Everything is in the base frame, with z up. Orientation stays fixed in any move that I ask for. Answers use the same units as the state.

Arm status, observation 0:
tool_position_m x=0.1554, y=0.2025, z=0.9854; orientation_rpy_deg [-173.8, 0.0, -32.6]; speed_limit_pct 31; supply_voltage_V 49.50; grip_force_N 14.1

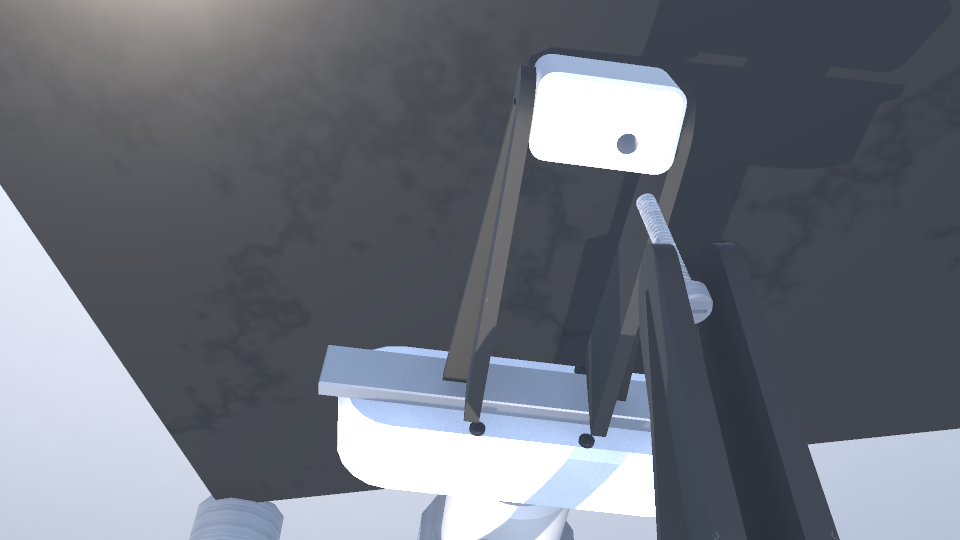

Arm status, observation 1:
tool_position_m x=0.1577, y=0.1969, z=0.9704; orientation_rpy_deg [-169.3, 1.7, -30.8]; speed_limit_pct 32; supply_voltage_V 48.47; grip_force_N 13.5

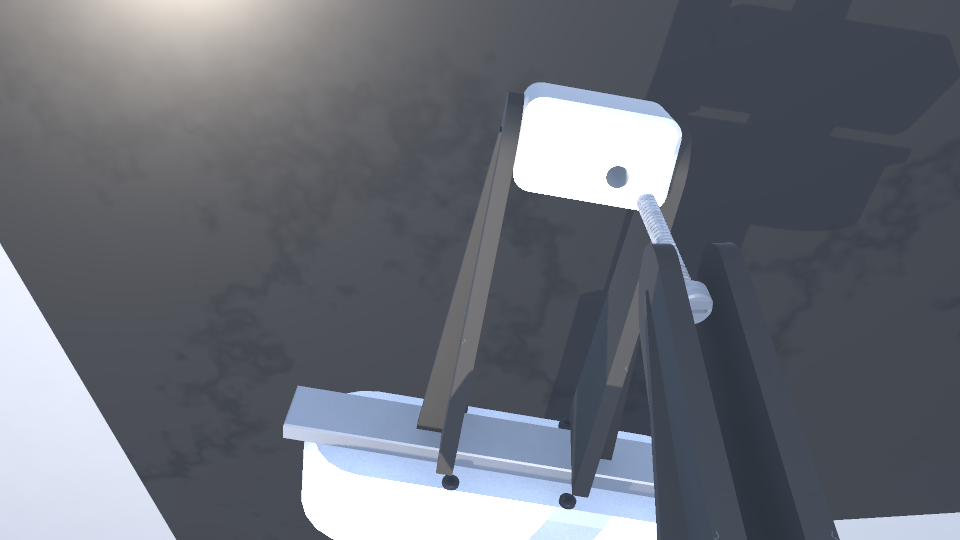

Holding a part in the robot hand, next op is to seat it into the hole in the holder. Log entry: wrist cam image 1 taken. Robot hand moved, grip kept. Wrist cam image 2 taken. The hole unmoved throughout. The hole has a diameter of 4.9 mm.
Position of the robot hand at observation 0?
x=0.1554, y=0.2025, z=0.9854

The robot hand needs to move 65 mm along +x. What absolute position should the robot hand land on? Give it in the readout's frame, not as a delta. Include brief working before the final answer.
Now at x=0.1577, y=0.1969, z=0.9704
Move by x=0.0650, y=0.0000, z=0.0000
x: 0.1577 + 0.0650 = 0.2227
y: 0.1969 + 0.0000 = 0.1969
z: 0.9704 + 0.0000 = 0.9704
=> x=0.2227, y=0.1969, z=0.9704
